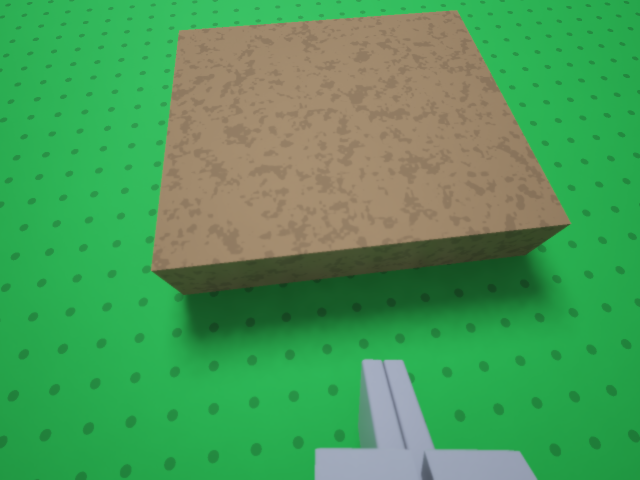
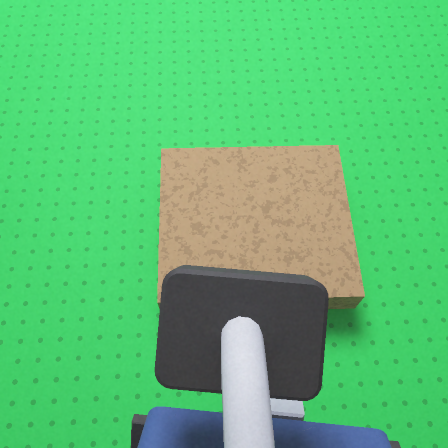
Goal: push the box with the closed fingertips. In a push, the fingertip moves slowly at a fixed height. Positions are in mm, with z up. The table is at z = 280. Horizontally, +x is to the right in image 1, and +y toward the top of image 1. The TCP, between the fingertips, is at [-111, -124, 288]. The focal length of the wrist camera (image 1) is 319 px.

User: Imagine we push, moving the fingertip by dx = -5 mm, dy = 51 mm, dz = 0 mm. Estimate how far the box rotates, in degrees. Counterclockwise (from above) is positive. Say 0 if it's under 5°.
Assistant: 0

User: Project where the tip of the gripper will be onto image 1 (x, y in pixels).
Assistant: [352, 222]

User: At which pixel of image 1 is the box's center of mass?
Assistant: [338, 133]

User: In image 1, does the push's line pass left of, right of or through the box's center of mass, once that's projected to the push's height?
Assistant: Through it
